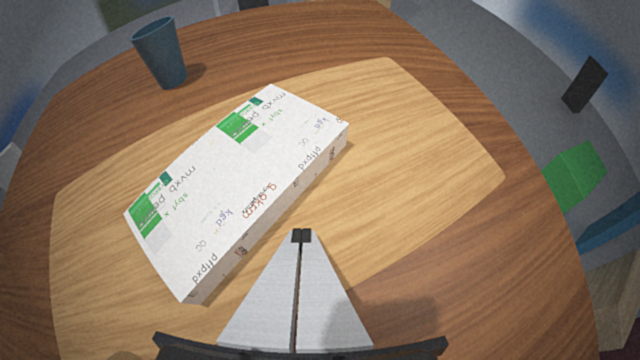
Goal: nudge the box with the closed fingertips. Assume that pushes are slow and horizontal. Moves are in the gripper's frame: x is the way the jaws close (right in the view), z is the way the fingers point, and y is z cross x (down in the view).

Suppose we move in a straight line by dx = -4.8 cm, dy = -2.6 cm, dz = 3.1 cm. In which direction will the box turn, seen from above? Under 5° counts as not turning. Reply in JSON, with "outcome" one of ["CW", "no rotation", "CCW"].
{"outcome": "no rotation"}

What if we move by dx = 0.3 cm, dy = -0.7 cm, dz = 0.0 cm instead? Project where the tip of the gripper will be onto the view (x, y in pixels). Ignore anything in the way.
(306, 226)
